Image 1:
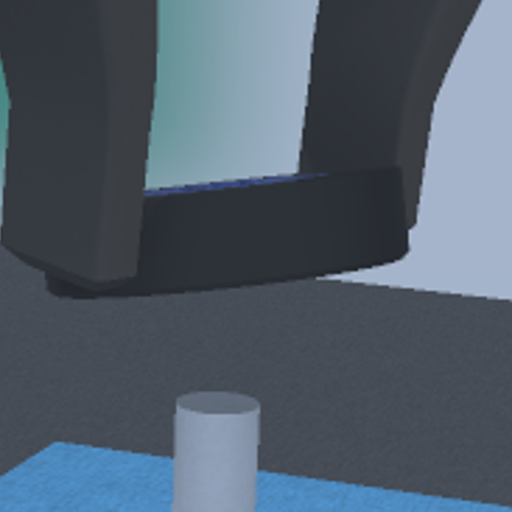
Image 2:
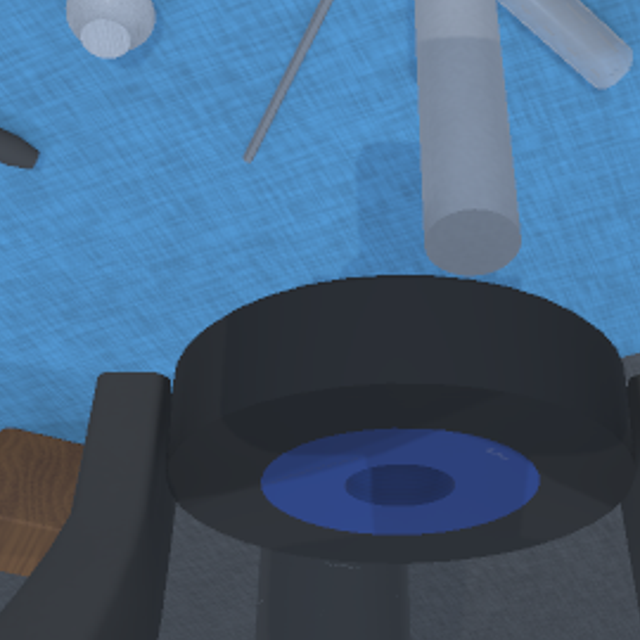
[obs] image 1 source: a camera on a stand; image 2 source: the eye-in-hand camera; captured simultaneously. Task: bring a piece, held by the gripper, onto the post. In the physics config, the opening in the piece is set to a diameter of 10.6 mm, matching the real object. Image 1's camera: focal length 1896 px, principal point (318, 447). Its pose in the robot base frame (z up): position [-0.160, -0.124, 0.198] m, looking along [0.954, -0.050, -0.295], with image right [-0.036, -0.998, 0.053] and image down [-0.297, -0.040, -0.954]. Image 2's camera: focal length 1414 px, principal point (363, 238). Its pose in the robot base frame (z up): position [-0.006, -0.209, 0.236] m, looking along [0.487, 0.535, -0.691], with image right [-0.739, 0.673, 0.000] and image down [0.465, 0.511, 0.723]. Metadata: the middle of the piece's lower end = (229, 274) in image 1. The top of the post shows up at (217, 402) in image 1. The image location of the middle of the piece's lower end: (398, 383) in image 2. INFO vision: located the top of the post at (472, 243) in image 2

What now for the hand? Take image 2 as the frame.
Tilt the piece's back end 11.7° toward the camera, pivoting on its leading end. Move the piece 0.8 cm right and 0.6 cm toward the camera. Then slide it straight on.

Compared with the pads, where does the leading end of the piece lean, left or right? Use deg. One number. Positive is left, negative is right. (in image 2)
0.1
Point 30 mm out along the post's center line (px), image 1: (227, 150)
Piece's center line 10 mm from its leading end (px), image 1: (220, 192)
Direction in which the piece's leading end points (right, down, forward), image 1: [0.10, 0.98, 0.17]
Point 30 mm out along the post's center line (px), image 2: (491, 490)
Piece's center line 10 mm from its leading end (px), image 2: (399, 478)
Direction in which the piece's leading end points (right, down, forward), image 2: [0.00, -0.85, 0.53]
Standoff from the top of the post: 1.3 cm
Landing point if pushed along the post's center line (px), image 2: (396, 282)
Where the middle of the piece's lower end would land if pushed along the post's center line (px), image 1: (225, 381)

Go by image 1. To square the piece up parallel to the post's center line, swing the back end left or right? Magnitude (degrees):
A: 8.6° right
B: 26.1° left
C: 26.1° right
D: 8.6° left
A

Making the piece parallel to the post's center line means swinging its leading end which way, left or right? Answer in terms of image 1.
Left
